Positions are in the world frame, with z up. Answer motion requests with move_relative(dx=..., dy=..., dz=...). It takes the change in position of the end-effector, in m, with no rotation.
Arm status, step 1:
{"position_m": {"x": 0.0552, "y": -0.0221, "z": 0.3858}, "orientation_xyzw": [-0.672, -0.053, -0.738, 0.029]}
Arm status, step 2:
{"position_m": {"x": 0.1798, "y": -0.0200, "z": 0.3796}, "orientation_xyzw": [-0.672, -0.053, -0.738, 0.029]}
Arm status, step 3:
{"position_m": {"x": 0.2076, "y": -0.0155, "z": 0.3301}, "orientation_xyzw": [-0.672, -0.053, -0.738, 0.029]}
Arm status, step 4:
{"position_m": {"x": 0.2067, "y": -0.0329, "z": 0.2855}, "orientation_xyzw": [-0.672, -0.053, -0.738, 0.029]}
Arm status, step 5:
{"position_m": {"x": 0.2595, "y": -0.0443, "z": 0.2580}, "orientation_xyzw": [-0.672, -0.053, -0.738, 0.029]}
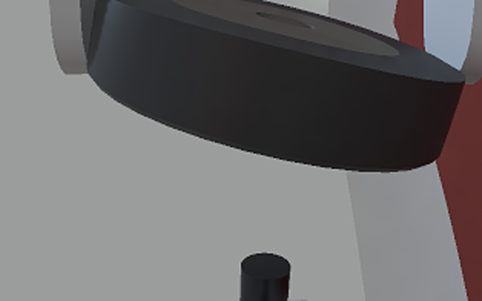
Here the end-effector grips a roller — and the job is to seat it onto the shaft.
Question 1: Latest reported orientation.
[-0.672, -0.053, -0.738, 0.029]
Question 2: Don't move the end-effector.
move_relative(dx=0.0000, dy=0.0000, dz=0.0000)
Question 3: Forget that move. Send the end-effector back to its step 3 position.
move_relative(dx=-0.0519, dy=0.0288, dz=0.0721)
